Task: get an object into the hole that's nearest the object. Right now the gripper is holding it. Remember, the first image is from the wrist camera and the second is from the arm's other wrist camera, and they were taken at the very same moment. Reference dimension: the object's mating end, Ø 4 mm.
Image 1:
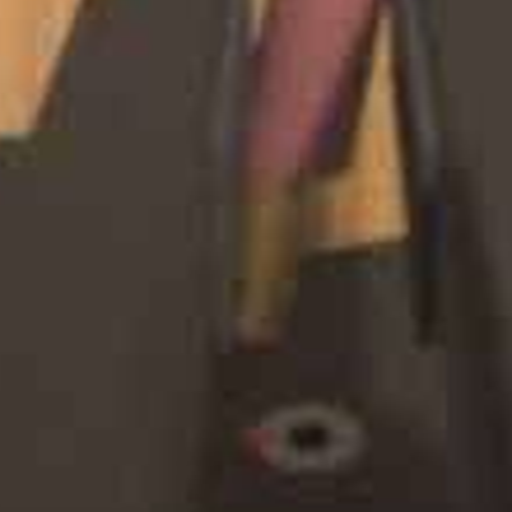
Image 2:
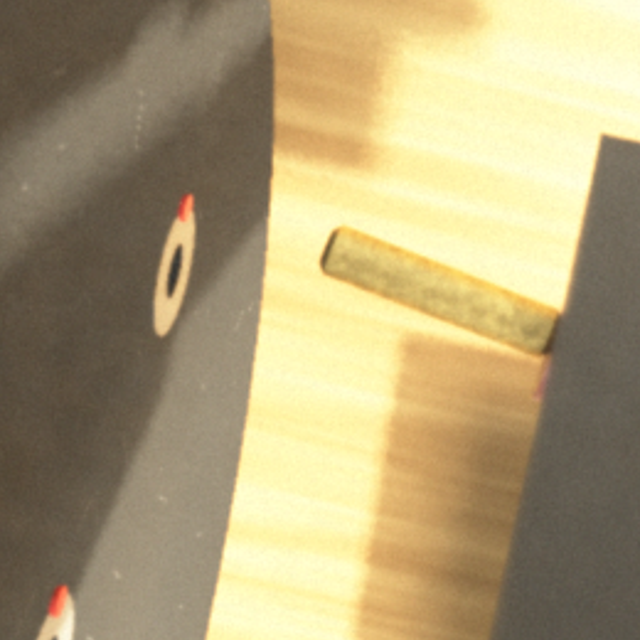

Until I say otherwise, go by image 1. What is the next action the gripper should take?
Tilt the object's rear end 10.7° left, pivoting on its leading end. Shift the object 4.1 mm right. Then guide it straight in.
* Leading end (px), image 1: [260, 335]
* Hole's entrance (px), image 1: [309, 437]
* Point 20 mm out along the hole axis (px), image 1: [306, 239]
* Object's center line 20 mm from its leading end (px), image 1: [300, 131]
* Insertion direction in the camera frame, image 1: [0.00, 0.95, 0.32]
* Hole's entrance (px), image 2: [174, 271]
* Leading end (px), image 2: [325, 246]
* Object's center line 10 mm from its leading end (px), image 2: [454, 297]
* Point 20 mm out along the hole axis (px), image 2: [444, 325]
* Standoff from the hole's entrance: 10.5 mm
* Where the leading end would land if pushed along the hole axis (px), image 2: [181, 217]
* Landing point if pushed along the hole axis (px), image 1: [263, 437]
